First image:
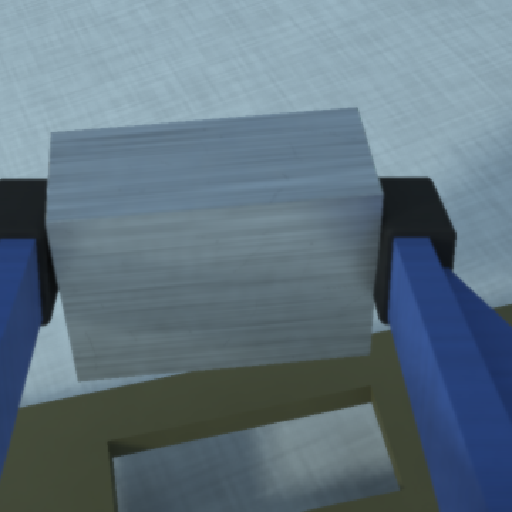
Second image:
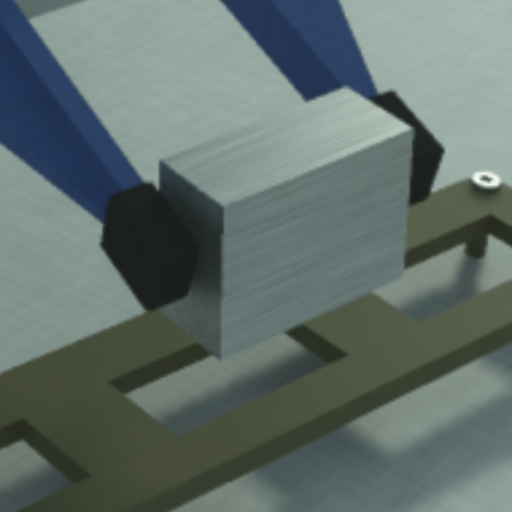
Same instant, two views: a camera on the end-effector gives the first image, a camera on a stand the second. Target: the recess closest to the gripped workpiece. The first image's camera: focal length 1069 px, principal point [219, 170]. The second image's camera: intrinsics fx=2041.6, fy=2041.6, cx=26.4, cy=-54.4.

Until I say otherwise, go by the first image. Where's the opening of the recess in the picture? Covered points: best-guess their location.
[250, 464]
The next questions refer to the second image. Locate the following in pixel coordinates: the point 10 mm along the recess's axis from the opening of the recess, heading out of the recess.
[234, 324]
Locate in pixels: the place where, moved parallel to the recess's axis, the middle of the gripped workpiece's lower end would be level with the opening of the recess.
[270, 396]
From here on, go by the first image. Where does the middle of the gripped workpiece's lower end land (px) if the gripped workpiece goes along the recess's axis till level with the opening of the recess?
[236, 409]
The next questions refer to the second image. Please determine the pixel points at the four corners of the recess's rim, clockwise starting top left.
[107, 381], [277, 307], [349, 355], [177, 435]
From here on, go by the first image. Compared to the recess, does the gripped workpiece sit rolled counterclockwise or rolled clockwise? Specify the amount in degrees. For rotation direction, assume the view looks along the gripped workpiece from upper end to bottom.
clockwise, 4 degrees
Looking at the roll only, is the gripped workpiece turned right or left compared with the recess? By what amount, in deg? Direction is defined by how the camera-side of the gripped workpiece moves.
left, 4 degrees
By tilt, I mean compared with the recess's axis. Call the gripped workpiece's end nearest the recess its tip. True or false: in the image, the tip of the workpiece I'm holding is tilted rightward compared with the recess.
False
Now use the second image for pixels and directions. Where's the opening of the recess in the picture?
[230, 368]
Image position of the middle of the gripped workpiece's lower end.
[282, 294]
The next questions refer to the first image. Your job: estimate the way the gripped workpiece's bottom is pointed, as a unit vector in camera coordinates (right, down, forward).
[0.04, 0.75, 0.66]
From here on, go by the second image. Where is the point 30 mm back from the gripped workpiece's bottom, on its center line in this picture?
[287, 157]
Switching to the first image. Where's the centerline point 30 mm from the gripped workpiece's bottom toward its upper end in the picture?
[210, 177]
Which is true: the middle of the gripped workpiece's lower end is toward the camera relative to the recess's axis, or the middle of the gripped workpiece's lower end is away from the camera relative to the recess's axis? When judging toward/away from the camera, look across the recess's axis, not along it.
away
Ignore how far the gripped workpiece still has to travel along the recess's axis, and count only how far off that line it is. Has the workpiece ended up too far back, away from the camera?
Yes
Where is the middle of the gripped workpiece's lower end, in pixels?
[219, 321]
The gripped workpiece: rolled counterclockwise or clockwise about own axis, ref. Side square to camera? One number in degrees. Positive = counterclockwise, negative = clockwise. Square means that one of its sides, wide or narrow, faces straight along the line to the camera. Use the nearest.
2
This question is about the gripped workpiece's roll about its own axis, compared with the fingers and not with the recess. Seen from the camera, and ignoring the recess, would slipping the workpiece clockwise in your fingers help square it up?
Yes
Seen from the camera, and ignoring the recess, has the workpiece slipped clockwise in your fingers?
No
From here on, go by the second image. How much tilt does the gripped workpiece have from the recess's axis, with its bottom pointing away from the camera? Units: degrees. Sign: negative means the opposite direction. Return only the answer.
4
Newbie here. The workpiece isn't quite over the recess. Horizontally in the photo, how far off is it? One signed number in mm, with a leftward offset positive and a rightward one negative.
-8.3 mm
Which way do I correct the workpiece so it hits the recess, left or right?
left
